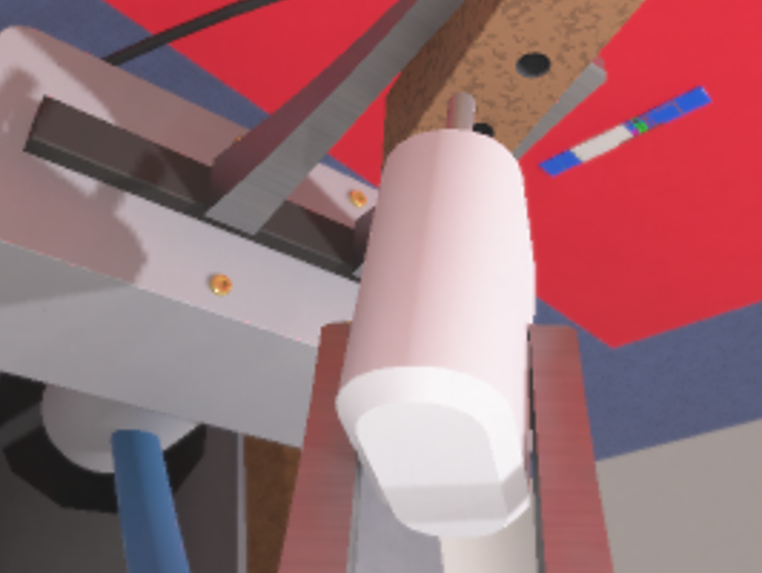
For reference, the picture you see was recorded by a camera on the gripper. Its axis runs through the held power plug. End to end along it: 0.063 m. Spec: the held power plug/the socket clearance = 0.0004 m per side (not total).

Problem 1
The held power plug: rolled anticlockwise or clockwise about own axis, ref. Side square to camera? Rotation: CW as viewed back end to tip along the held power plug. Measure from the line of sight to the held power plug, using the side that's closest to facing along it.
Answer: anticlockwise
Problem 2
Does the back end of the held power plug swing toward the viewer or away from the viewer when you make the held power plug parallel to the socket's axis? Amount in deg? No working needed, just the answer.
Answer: 11° away
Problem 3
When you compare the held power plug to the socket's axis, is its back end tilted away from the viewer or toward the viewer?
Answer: toward
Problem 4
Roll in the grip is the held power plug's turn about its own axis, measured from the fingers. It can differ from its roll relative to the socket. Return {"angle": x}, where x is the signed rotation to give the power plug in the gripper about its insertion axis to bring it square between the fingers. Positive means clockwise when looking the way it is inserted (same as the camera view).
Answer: {"angle": 10}
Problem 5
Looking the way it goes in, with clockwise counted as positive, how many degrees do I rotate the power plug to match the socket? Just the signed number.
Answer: +36
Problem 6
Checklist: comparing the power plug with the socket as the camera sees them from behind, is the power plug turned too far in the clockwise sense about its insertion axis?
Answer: No
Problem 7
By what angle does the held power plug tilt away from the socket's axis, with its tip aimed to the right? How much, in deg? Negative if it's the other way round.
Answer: +4
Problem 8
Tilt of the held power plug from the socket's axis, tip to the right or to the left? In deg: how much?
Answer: 4° right
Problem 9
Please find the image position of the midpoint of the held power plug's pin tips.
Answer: x=470, y=147
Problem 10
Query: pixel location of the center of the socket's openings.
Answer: x=504, y=101
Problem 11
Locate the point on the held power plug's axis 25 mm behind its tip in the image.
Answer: x=459, y=254
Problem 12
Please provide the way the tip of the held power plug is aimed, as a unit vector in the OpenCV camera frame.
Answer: [0.09, -0.76, 0.64]
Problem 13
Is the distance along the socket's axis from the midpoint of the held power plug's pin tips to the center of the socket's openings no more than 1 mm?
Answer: no
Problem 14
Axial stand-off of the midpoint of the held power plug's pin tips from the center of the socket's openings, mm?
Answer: 10 mm
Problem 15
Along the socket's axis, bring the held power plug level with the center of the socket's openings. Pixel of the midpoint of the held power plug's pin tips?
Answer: x=470, y=104
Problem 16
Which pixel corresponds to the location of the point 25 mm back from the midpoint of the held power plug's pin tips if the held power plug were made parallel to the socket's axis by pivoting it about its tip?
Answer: x=471, y=273
